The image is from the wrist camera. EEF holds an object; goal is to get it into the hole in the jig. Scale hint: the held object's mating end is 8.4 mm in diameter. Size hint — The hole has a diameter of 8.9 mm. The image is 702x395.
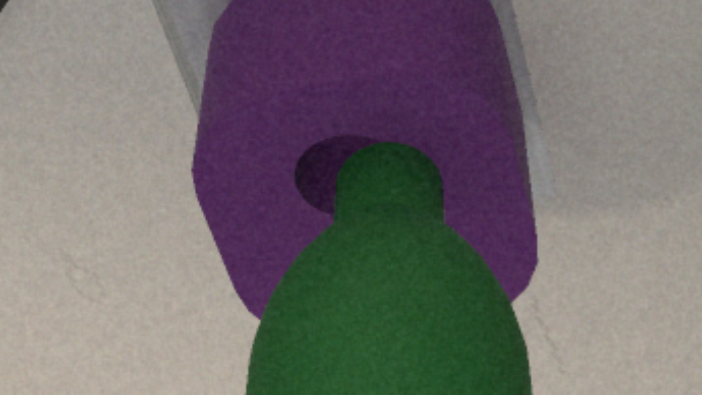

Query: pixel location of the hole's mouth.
(350, 176)

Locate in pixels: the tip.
(389, 184)

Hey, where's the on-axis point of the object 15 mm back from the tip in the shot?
(389, 314)

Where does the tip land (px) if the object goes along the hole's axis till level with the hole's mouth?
(389, 178)

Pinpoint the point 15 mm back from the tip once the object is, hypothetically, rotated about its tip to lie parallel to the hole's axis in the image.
(390, 334)

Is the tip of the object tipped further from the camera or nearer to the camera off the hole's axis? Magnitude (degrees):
7.5° further

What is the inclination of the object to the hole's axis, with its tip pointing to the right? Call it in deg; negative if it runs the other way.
0.5
